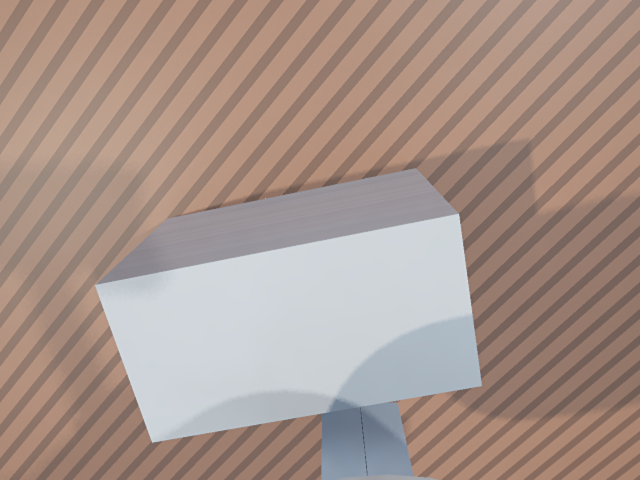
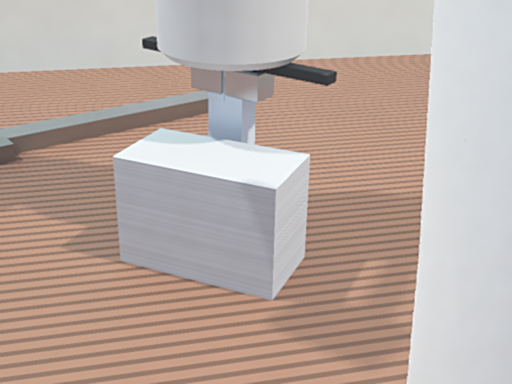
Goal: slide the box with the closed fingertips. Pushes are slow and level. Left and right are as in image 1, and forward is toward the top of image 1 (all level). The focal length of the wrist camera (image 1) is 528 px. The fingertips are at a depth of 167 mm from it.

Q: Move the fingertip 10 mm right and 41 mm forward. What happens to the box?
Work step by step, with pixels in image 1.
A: The push goes from (359, 416) to (396, 296).
In image 1, it goes mostly up.
The center of mass is at (299, 289). Projected to the push's height, it's at (298, 298).
The push's line passes right of the center of mass.
Pushing up, right of the center of mass, turns it counterclockwise.
Answer: It slides, and turns counterclockwise by about 30° (seen from above).

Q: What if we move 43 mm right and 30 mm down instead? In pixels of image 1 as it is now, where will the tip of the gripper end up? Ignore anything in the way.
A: (470, 367)
